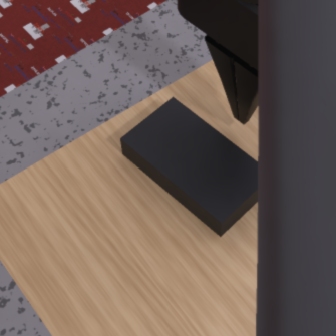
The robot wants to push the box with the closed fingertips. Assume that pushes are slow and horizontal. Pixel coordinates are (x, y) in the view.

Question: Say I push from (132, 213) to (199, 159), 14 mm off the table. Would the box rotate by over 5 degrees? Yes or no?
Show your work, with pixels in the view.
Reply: In the view, it goes mostly right.
The center of mass is at (195, 163).
The push's line passes through the center of mass.
Pushing right, through the center of mass, slides it with almost no turn.
Answer: No
